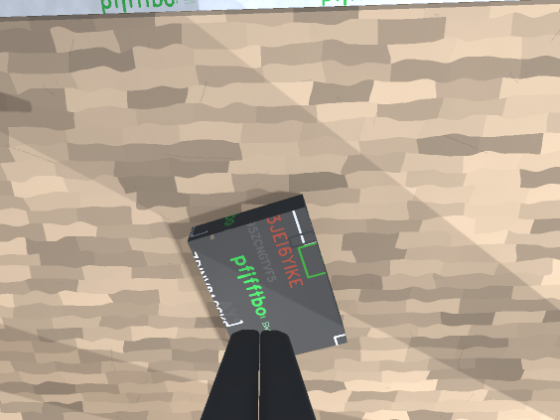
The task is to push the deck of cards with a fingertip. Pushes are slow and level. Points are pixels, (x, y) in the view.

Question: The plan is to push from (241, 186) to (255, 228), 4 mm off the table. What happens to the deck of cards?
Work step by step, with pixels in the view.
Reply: In the view, it goes mostly down.
The center of mass is at (271, 286). Projected to the push's height, it's at (271, 281).
The push's line passes through the center of mass.
Pushing down, through the center of mass, slides it with almost no turn.
Answer: It slides along with almost no turn.
